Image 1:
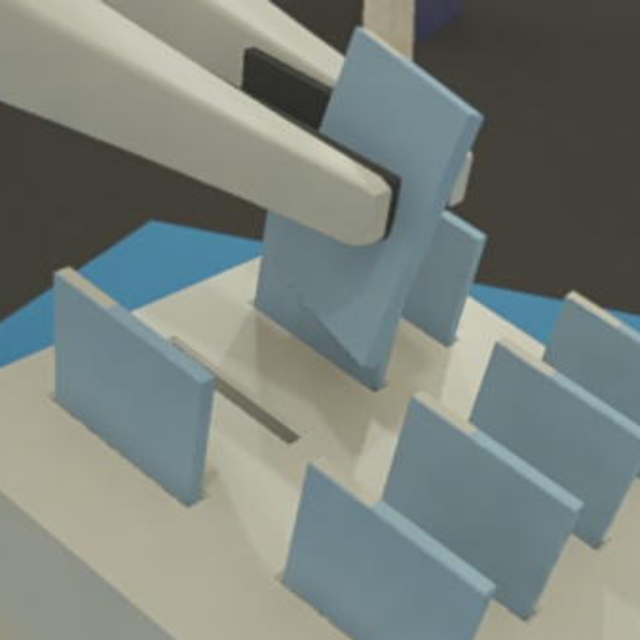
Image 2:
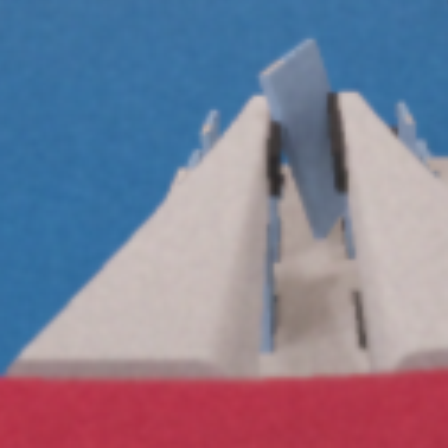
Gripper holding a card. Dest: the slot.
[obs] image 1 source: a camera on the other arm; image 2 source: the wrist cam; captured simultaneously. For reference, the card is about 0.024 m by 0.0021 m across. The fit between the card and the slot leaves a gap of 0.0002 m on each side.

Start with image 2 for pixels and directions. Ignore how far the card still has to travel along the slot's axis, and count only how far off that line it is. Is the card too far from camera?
Yes
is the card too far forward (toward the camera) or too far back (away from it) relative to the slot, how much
too far back, 9.8 mm
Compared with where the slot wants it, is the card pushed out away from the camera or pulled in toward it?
Pushed out
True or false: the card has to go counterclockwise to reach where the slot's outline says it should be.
True.
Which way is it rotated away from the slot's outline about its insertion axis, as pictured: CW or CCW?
CW
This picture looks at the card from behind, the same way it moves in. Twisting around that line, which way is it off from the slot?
Clockwise.
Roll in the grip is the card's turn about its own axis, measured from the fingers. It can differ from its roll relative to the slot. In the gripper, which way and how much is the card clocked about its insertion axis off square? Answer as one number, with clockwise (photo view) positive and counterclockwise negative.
21°
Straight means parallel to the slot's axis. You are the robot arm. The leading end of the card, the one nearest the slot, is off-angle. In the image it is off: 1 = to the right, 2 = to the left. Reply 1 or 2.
1
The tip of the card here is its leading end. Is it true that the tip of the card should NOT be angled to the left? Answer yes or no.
no
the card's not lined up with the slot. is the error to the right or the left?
to the left
